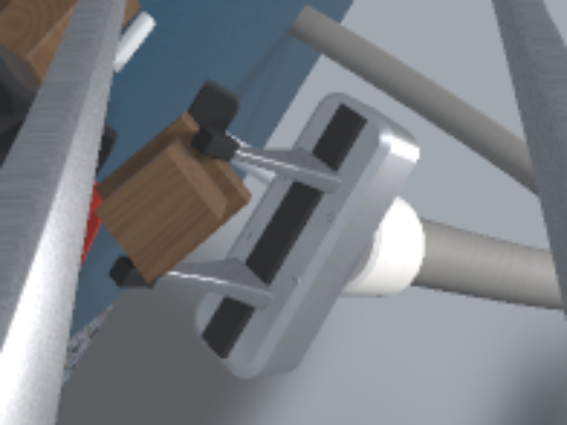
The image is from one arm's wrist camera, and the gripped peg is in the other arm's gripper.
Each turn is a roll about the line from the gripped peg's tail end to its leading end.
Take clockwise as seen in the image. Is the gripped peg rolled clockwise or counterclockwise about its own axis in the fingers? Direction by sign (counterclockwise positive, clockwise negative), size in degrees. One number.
-18.6

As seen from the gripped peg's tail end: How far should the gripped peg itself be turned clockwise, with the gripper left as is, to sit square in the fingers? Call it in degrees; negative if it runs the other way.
+18.6
